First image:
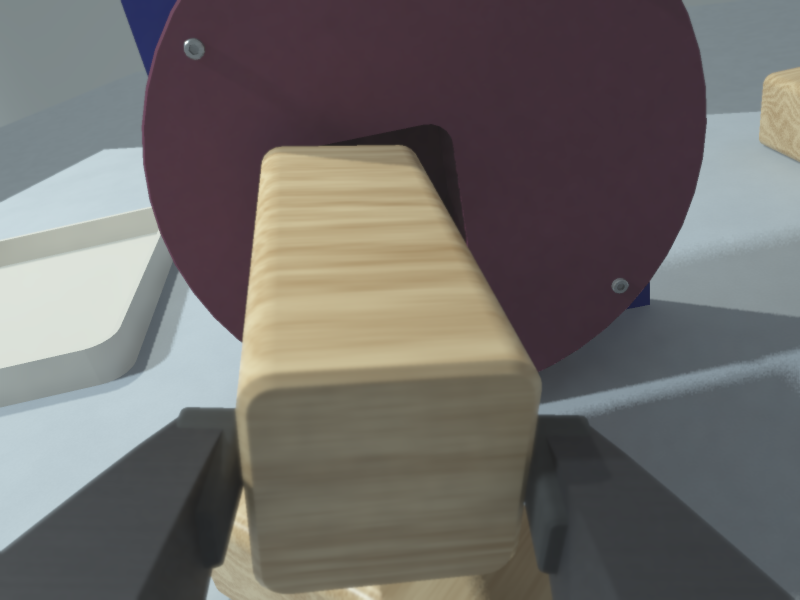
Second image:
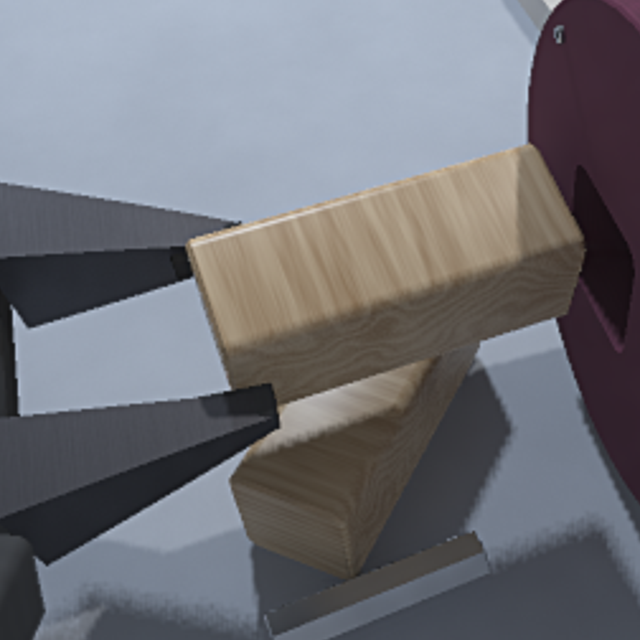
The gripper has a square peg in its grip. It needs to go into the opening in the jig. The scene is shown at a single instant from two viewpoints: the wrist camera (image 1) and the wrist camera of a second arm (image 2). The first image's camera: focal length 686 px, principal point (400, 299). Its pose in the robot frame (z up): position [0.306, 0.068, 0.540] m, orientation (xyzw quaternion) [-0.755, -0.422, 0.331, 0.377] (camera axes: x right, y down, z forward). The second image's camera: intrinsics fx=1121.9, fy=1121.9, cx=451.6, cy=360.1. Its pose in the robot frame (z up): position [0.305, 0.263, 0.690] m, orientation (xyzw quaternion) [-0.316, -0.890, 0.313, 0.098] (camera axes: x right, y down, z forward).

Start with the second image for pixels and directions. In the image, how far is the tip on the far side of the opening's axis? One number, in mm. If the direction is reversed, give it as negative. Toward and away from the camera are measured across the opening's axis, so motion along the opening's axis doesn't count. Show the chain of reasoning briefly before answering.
The second image: tip at (551, 230), opening at (599, 259)
The first image: tip at (341, 218), opening at (385, 210)
Let g be the gap along the axis, d the offset away from the second image's camera, and s the offset downward in the second image
s ≈ -10.6 mm
In the second image it looks 10.5 mm out along the axis: 0.95 g + 0.31 d + 0.01 s = 10.5
In the first image it looks -10.7 mm across the axis (right is positive): -0.62 d + 0.79 s = -10.7
Solving: g = 9.9 mm, d = 3.8 mm
Final answer: 3.8
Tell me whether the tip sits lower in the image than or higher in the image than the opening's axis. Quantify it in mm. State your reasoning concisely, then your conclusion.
Tip at (551, 230), opening at (599, 259)
Gap along the axis ≈ 9.8 mm
Pushed straight in, it lands at (585, 221)
Its miss has a component of 40.0 px up in the image
Scale that way ≈ 3.77 px/mm
Offset = 40.0 / 3.77 = 10.6 mm
Final answer: 10.6 mm higher
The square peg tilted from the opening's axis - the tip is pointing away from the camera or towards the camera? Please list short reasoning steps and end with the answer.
If it were straight, the square peg would be seen about 74° from end-on
It's seen about 71° from end-on
Its tail end leans 74 - 71 = 3° towards the camera, so its tip points away from the camera
Final answer: Away
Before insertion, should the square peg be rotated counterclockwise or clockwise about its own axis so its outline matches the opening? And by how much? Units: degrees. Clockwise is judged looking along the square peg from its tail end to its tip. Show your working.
Across its tip, its midline runs from (526, 180) to (577, 281)
Matched to the opening, that would run from (525, 189) to (578, 273)
So it's rolled about 12° clockwise
Final answer: 12 degrees counterclockwise
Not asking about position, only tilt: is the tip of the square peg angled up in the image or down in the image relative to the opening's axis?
Up
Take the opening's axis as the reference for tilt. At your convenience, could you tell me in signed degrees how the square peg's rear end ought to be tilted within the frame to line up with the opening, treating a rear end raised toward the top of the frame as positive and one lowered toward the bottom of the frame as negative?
+3°
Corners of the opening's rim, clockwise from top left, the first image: (290, 151), (449, 119), (471, 262), (327, 290)
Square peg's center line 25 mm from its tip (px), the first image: (349, 262)
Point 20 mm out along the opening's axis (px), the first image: (389, 242)
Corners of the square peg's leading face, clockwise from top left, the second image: (534, 141), (588, 246), (567, 313), (519, 216)
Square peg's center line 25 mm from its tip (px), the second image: (464, 256)
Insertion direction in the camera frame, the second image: [0.95, -0.25, 0.17]
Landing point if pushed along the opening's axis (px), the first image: (341, 203)
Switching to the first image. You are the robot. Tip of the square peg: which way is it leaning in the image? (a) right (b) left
b
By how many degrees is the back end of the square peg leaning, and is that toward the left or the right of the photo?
4°, toward the right.
